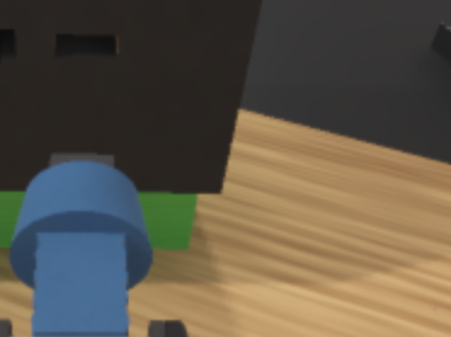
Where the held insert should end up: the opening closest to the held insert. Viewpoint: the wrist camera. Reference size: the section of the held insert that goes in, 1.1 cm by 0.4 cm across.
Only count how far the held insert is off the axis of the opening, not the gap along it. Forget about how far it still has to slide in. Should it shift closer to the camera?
Yes

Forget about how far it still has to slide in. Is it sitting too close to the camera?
No
